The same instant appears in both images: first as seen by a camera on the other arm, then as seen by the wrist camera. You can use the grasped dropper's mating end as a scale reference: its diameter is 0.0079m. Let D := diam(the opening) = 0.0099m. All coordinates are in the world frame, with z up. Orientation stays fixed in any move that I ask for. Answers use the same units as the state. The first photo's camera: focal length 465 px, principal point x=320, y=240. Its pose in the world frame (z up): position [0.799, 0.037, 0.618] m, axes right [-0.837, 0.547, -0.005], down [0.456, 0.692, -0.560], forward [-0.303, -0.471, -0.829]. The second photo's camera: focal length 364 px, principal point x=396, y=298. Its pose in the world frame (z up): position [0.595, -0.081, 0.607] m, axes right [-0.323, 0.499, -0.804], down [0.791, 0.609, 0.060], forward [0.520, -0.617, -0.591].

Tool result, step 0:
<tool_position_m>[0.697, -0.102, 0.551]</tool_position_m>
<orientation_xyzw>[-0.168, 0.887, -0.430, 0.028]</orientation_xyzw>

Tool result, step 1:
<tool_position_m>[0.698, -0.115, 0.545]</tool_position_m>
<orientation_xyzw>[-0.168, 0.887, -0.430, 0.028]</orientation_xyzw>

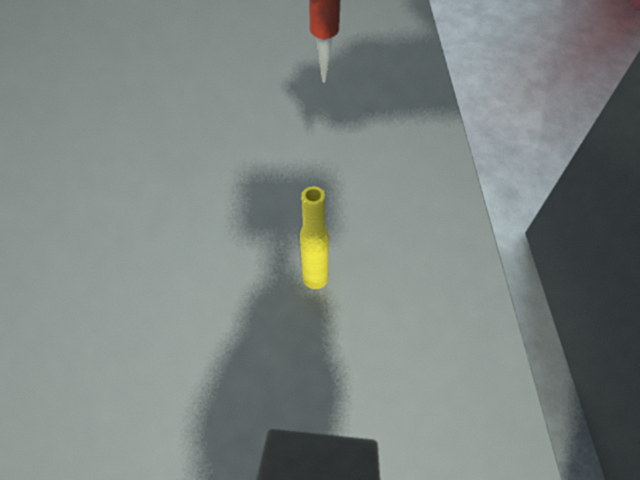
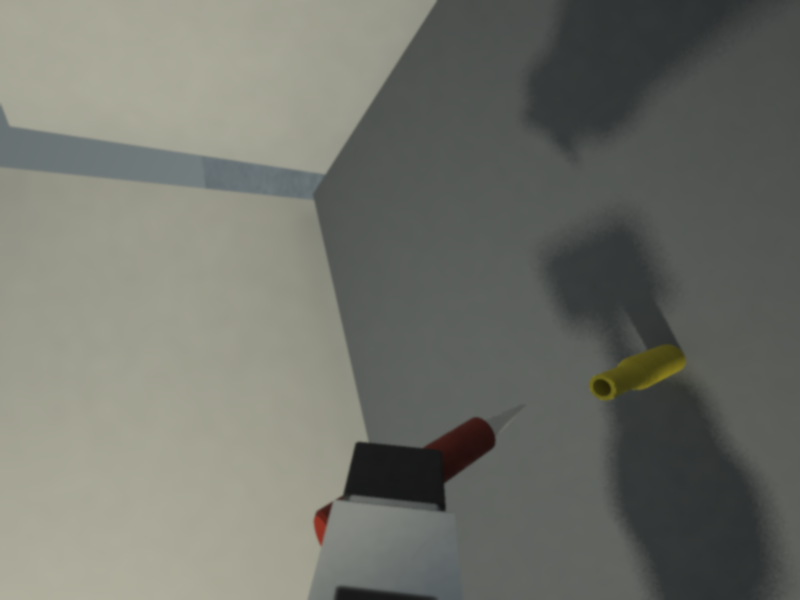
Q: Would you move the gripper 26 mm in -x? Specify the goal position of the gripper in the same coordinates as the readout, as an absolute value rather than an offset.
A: [0.672, -0.115, 0.545]
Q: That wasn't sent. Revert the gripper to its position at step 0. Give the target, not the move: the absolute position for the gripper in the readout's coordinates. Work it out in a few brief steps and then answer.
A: Now at [0.698, -0.115, 0.545]
Move by [-0.001, 0.013, 0.006]
x: 0.698 - 0.001 = 0.697
y: -0.115 + 0.013 = -0.102
z: 0.545 + 0.006 = 0.551
So: [0.697, -0.102, 0.551]
